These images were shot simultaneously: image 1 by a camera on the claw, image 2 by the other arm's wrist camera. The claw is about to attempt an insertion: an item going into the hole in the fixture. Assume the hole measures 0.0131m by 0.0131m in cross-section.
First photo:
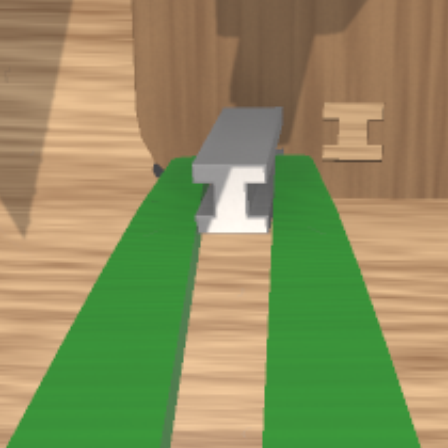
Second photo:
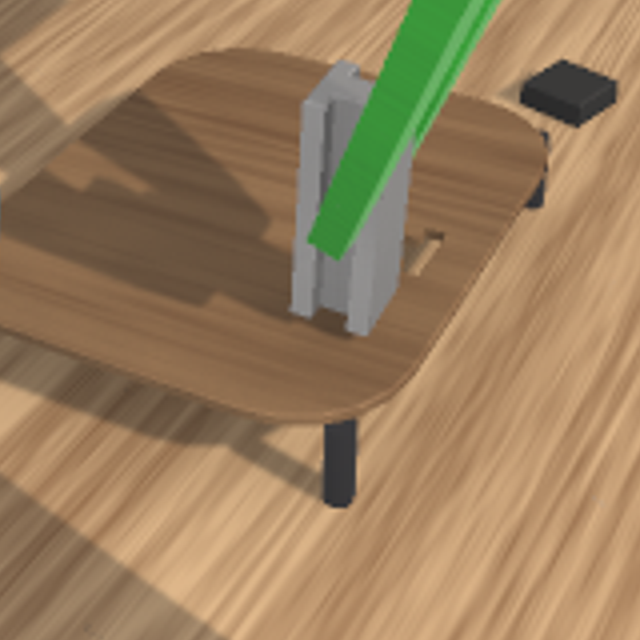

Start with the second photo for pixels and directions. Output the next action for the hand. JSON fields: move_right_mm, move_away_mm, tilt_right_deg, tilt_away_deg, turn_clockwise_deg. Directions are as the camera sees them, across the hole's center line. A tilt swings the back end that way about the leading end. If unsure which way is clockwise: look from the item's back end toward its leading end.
{"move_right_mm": 7.9, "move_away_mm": 19.9, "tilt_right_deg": -3, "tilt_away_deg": 4, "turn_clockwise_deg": 2}

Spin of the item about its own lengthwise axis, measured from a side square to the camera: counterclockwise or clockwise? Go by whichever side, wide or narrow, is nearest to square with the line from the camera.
Clockwise
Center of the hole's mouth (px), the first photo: [353, 132]
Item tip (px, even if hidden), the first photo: [254, 135]
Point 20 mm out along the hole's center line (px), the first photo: [358, 155]
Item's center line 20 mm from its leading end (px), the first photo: [243, 164]
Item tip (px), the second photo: [344, 302]
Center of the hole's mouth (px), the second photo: [396, 244]
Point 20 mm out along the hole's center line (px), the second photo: [401, 141]
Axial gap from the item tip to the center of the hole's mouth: 2.7 mm
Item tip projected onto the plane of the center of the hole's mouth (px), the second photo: [344, 315]
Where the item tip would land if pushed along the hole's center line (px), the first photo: [255, 132]
